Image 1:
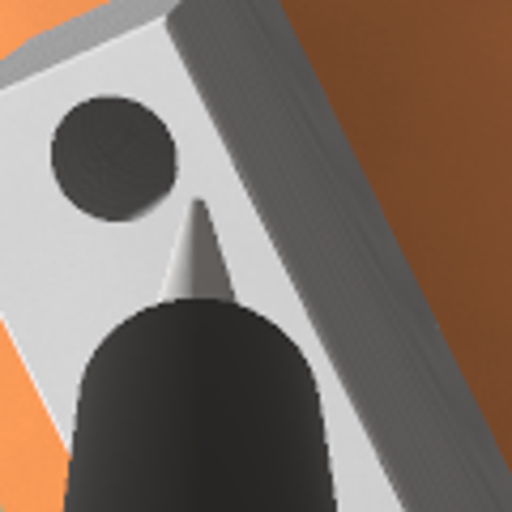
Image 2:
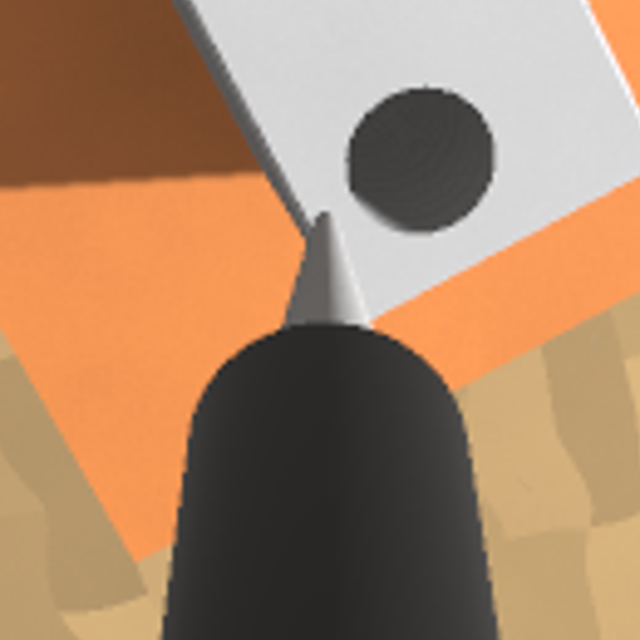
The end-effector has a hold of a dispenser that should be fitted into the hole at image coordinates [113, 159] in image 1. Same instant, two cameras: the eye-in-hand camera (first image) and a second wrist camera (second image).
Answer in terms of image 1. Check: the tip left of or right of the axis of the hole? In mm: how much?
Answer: Right, 14 mm
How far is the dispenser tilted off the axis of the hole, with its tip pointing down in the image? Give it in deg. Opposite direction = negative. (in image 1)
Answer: 0
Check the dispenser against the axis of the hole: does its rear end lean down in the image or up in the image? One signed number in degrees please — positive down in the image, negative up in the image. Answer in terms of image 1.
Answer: 0
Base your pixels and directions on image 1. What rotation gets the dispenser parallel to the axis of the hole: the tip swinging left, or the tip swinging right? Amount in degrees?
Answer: Right, 11°
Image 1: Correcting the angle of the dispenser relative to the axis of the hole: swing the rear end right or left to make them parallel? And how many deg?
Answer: Left, 11°
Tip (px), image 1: (196, 207)
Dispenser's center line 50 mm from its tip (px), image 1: (198, 389)
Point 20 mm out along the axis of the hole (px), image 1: (71, 208)
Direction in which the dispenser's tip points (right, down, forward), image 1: [0.09, -0.19, 0.98]
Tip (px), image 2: (325, 223)
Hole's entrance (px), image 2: (420, 161)
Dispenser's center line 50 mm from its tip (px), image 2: (327, 429)
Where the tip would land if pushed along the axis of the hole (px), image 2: (290, 170)
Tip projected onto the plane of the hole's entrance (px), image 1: (225, 164)
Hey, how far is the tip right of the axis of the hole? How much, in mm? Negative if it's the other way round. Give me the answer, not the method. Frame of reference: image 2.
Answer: -14
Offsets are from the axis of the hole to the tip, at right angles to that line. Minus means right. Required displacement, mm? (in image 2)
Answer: -14 mm
